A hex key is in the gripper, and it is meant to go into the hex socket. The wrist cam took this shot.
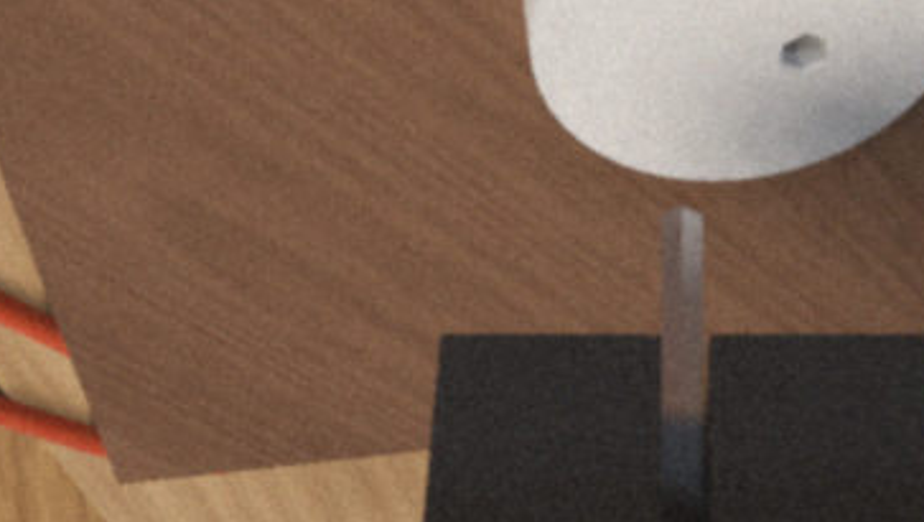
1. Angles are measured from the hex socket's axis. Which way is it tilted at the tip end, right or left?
right

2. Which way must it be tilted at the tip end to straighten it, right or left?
left

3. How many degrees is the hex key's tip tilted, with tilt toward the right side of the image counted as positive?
8.1°

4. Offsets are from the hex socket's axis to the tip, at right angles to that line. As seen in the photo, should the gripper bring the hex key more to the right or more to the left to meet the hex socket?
It should bring it more to the right.

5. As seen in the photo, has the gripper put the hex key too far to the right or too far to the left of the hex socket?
It has put it too far to the left.

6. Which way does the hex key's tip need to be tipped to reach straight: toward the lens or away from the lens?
Toward the lens, by 2.0°.

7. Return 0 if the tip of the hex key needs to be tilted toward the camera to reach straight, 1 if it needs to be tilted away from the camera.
0

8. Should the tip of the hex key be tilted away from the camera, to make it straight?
No
